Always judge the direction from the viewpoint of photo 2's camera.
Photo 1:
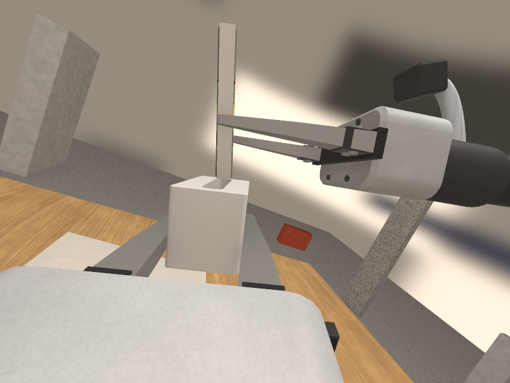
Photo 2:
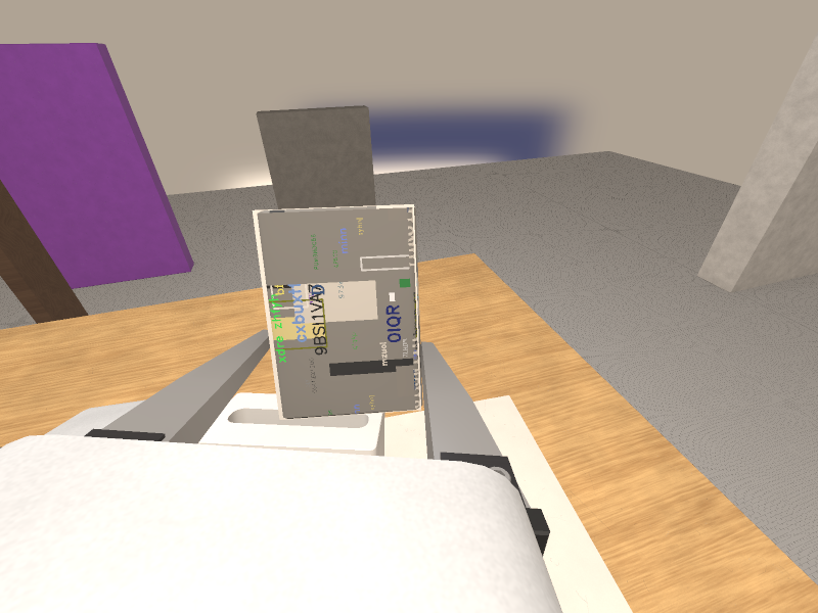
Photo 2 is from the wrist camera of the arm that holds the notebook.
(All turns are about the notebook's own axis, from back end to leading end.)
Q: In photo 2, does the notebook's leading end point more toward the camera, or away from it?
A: away

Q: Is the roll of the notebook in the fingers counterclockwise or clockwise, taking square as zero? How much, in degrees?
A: 3° counterclockwise

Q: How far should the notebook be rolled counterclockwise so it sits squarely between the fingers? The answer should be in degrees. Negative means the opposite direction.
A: -3
